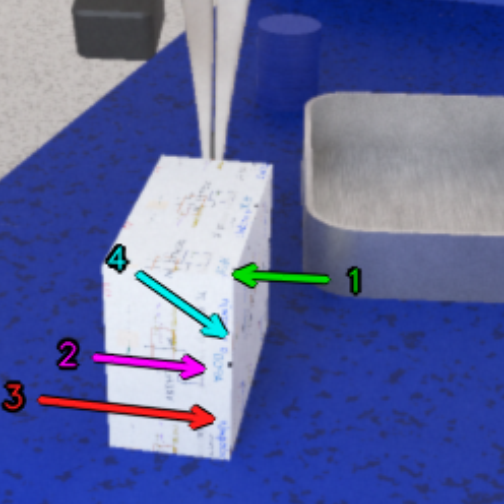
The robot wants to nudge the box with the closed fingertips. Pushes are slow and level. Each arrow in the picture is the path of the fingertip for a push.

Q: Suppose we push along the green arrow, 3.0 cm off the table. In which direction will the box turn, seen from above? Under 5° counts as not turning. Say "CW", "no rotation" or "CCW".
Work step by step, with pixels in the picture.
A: The push goes from (326, 279) to (237, 274).
In the picture, it goes mostly left.
The center of mass is at (194, 300). Projected to the push's height, it's at (194, 327).
The push's line passes above the center of mass.
Pushing left, above the center of mass, turns it counterclockwise.
Answer: CCW
